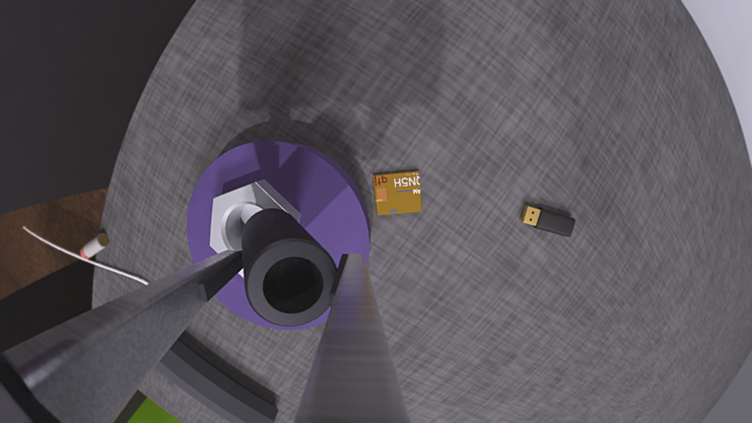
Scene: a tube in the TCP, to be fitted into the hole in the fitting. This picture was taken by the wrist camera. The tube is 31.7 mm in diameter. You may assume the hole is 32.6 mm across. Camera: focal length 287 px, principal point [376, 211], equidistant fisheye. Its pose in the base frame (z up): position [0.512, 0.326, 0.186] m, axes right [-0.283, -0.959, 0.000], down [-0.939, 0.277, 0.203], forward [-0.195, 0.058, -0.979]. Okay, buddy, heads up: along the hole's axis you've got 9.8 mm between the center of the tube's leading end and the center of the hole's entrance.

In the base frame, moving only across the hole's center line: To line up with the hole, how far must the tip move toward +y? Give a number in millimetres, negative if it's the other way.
+17.4

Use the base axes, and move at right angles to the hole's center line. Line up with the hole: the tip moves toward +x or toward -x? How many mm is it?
+x, 4.9 mm

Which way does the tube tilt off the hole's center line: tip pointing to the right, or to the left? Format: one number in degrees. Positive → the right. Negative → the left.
-27

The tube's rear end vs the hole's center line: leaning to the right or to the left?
Right

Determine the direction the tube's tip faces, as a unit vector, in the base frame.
[0.11, 0.43, -0.89]

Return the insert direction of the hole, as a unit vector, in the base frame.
[0.00, 0.00, -1.00]

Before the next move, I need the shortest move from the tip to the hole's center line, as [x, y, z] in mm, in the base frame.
[4.9, 17.4, 0.0]
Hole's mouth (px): [248, 233]
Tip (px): [271, 238]
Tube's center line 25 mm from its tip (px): [278, 253]
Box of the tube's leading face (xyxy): [241, 208, 301, 267]
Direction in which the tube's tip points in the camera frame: [-0.45, -0.17, 0.88]
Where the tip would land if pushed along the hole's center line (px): [277, 233]
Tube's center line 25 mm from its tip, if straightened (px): [252, 255]
